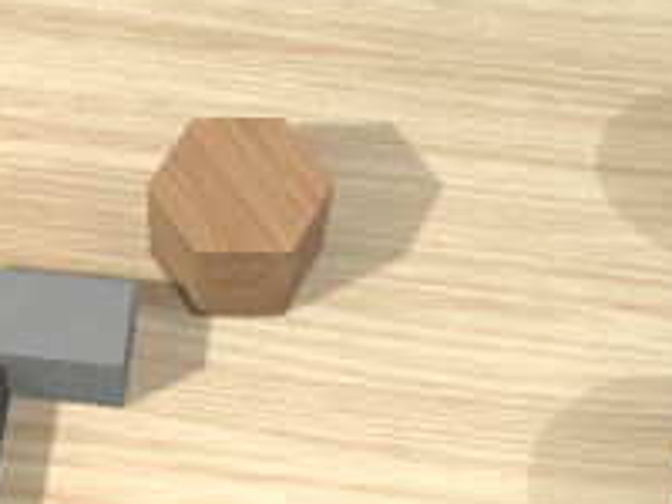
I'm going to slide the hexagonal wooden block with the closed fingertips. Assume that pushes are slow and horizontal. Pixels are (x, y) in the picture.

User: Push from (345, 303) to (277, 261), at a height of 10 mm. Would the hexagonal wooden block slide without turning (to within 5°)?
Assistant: Yes
